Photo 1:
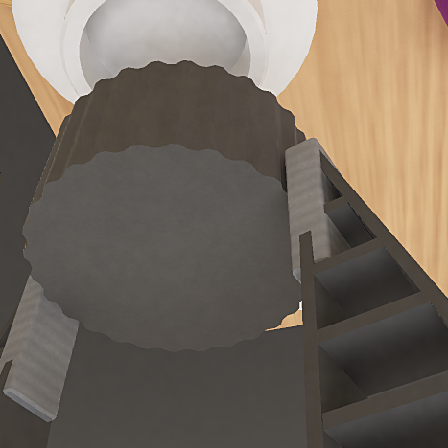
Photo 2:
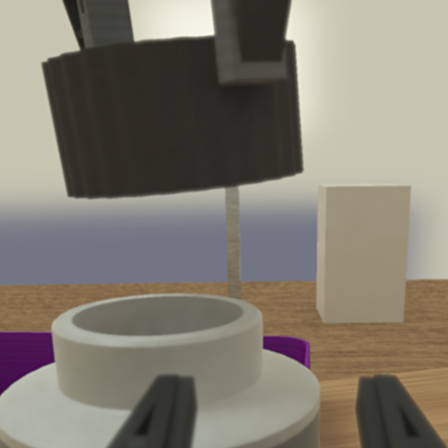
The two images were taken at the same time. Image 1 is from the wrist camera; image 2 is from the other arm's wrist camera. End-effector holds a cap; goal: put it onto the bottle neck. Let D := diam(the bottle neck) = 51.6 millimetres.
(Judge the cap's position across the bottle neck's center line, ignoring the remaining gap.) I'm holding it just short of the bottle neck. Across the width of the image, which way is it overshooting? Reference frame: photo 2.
To the right.
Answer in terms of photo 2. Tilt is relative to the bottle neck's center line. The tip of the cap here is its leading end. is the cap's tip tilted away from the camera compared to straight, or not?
yes
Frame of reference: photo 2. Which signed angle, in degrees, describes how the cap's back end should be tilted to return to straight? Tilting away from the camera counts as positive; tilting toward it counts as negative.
+3.4°
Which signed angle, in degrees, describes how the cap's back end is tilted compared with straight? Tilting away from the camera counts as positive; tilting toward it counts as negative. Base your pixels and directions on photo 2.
-3.4°
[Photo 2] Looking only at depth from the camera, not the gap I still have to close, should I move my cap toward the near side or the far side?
Toward the near side.
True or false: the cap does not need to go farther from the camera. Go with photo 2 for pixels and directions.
True
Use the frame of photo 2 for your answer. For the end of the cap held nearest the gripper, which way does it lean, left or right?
left
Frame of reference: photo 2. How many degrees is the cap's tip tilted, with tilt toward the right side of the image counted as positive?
5.1°
